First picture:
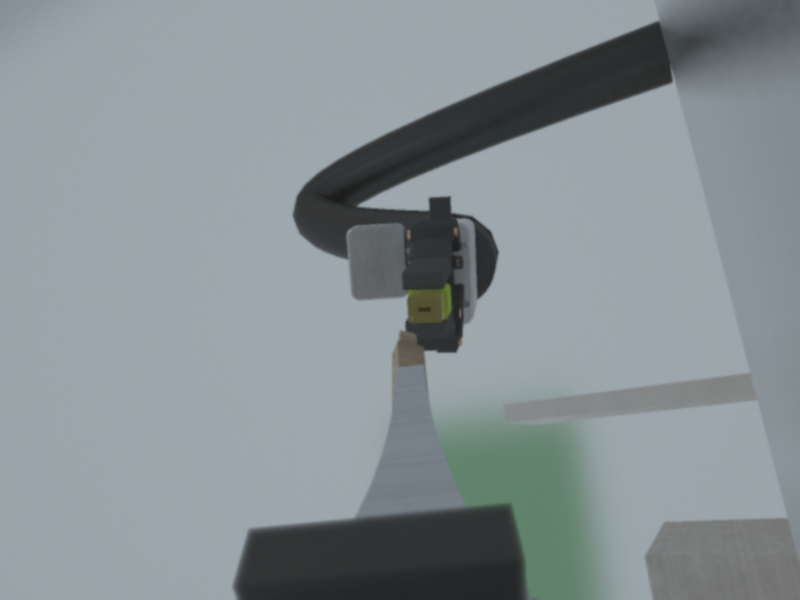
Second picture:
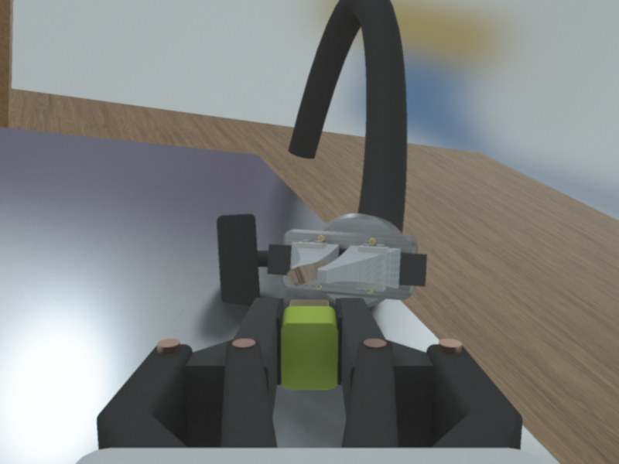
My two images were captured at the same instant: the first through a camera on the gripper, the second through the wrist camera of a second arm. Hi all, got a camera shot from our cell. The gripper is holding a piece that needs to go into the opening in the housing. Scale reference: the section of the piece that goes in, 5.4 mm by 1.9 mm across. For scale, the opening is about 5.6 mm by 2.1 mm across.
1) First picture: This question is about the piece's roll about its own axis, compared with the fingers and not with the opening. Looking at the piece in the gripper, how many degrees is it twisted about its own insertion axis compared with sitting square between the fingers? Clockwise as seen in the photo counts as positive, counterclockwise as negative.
26°
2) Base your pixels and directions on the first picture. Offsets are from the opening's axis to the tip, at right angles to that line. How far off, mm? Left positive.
-5 mm
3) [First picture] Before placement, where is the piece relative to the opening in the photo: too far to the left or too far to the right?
It's too far to the right.
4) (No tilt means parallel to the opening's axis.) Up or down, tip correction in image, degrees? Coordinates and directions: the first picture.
Down 14°
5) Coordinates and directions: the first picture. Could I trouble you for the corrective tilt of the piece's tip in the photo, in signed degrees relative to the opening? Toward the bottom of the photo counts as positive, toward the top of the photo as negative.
+14°
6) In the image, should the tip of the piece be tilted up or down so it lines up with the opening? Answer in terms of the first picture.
down
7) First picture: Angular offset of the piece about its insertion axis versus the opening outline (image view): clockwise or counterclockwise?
clockwise
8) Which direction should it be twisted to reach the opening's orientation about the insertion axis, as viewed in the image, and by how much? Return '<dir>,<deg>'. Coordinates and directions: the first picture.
counterclockwise,24
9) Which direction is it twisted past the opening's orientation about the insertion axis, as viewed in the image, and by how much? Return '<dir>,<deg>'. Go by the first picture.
clockwise,24
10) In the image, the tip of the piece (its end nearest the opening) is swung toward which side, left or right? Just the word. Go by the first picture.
left
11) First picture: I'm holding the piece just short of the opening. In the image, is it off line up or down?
up
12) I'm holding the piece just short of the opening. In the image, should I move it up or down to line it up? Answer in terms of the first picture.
down
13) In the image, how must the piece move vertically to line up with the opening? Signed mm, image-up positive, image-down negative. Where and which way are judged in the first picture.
-8 mm
